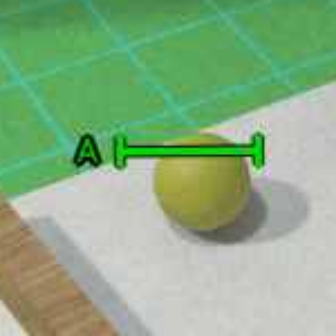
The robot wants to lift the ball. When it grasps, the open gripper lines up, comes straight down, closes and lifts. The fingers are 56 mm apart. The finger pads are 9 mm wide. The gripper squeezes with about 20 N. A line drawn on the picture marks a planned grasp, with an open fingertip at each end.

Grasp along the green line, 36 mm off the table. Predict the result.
It slips out of the fingers as they lift.
